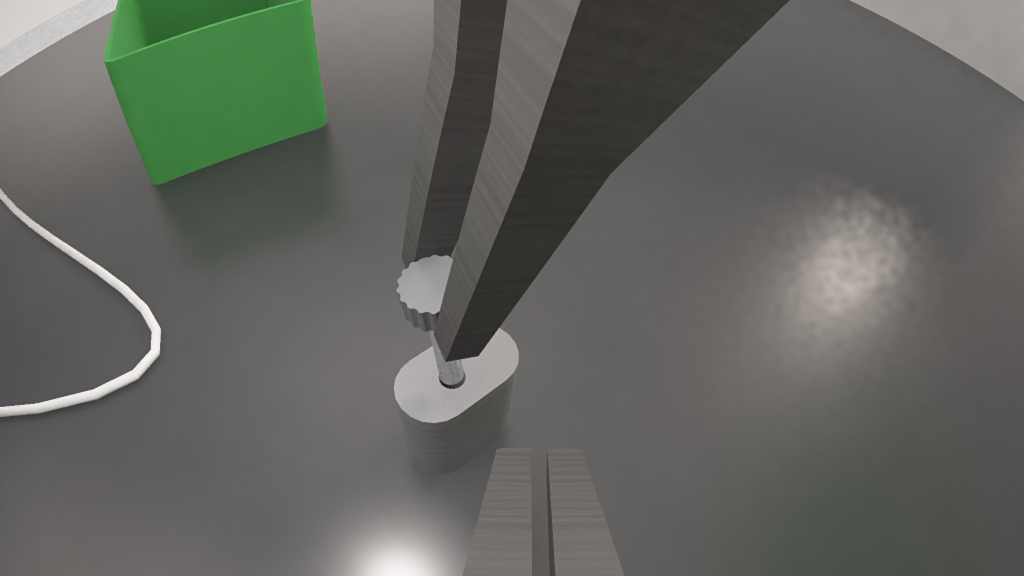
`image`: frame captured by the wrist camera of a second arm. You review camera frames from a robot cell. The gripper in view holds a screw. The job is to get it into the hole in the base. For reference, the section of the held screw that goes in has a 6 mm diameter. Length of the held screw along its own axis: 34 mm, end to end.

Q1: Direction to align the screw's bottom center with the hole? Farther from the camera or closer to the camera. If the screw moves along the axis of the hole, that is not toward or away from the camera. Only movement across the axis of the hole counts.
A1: Farther
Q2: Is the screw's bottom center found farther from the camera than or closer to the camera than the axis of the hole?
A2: Closer
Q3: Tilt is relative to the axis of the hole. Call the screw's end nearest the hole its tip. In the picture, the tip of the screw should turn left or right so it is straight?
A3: left
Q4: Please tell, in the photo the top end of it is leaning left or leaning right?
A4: left
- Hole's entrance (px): (452, 377)
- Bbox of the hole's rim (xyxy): [438, 365, 465, 389]
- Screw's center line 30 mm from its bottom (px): (436, 296)
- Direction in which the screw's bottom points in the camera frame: [0.01, 0.64, 0.77]
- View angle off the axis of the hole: 30°
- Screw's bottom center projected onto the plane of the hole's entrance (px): (452, 385)
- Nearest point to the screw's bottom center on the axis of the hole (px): (451, 365)
